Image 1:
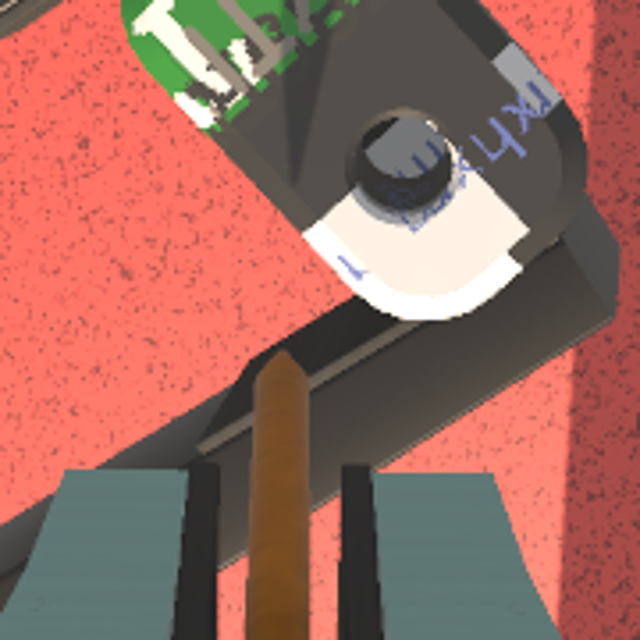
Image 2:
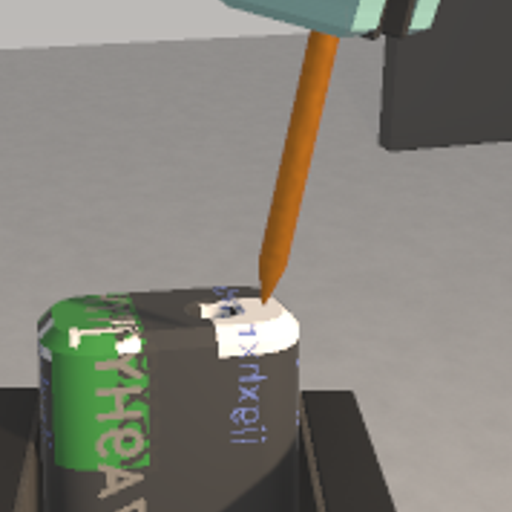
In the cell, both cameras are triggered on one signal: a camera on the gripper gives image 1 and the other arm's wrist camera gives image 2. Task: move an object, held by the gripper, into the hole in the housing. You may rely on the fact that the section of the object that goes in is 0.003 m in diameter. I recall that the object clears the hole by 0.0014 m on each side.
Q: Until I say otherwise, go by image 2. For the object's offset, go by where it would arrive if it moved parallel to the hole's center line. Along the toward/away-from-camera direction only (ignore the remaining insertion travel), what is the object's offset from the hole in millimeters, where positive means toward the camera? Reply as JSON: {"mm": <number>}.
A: {"mm": 11.1}
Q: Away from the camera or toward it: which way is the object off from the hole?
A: toward
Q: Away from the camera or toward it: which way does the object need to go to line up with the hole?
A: away
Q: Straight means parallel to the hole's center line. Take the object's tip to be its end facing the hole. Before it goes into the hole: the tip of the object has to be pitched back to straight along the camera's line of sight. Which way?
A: Toward the lens
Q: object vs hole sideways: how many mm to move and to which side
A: 5.4 mm, left
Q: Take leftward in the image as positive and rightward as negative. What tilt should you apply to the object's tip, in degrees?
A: -12°
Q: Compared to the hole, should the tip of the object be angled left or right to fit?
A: Right.
